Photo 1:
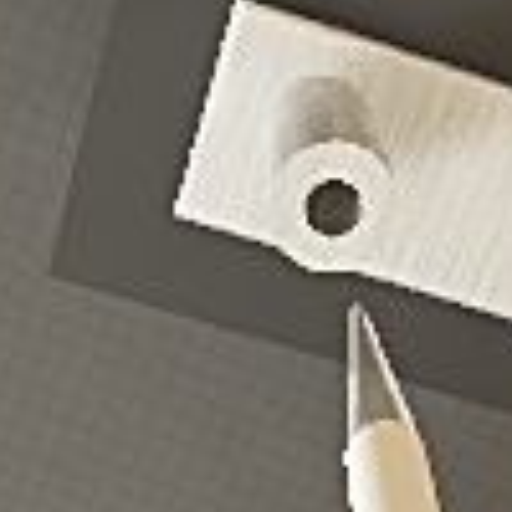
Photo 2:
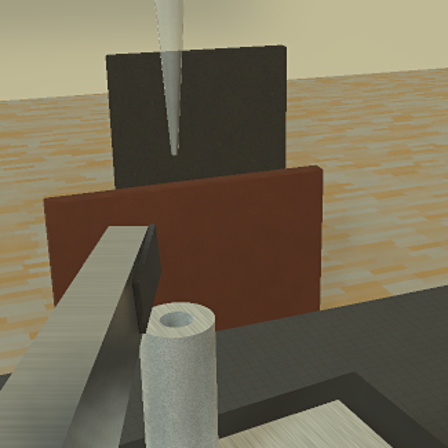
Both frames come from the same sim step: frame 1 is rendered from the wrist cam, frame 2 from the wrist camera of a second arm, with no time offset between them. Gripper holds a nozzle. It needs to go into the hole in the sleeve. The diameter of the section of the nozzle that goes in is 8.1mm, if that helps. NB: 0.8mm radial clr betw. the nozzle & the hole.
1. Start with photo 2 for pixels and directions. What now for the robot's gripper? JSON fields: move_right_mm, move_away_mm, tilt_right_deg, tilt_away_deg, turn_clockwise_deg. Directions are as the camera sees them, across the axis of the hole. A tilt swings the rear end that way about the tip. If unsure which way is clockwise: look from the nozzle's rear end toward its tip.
{"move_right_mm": -1.4, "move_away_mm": 0.2, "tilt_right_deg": 0, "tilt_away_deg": 0, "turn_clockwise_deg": 0}
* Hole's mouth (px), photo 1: [333, 208]
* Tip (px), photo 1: [357, 310]
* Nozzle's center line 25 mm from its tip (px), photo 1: [370, 380]
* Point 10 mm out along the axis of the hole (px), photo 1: [336, 225]
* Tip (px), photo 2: [174, 154]
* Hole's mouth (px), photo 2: [176, 319]
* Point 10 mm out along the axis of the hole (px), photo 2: [175, 287]
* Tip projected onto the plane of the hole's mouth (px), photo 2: [181, 319]
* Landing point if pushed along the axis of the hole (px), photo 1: [339, 214]
